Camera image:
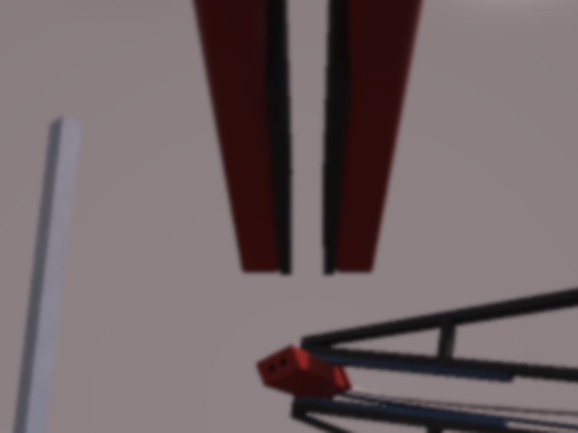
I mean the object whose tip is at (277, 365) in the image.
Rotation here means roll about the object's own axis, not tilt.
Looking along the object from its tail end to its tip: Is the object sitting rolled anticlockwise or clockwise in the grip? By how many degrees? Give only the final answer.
Clockwise, 32°
